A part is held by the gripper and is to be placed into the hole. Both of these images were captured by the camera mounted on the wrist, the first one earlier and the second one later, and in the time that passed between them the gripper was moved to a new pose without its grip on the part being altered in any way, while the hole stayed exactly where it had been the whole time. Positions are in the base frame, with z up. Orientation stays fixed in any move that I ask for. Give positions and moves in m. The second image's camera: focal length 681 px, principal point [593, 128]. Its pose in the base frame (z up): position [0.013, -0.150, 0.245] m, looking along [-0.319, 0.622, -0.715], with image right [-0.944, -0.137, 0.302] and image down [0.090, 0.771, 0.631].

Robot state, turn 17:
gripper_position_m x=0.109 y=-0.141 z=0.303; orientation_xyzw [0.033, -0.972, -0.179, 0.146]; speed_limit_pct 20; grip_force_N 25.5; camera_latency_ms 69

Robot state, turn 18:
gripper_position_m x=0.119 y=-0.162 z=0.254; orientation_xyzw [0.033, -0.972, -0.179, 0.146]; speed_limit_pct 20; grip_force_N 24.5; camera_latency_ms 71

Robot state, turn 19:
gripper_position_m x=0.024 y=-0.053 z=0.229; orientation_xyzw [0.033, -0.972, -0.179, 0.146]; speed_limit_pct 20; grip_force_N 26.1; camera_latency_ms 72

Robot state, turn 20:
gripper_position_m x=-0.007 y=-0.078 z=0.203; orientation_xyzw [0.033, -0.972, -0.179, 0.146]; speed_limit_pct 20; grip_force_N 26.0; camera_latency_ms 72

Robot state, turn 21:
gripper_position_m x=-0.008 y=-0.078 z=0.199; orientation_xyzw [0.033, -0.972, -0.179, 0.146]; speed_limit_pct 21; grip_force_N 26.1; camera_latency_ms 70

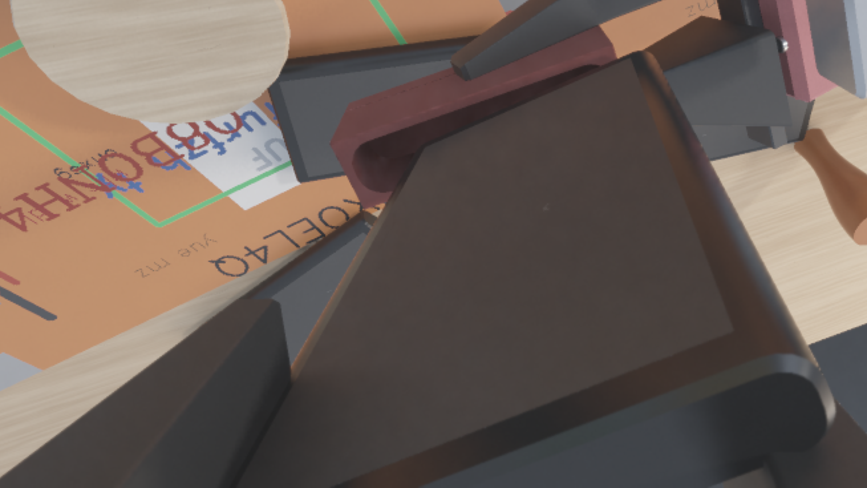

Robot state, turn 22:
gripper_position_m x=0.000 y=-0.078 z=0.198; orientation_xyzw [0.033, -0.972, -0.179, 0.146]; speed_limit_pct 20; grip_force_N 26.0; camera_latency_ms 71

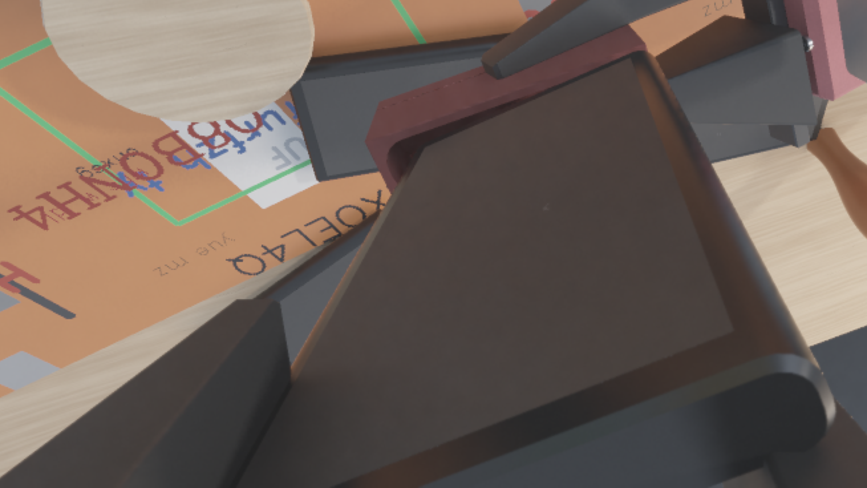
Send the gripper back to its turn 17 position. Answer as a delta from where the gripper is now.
x=0.109 y=-0.063 z=0.105

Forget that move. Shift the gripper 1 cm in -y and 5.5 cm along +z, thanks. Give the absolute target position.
x=0.000 y=-0.088 z=0.253

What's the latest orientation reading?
[0.033, -0.972, -0.179, 0.146]
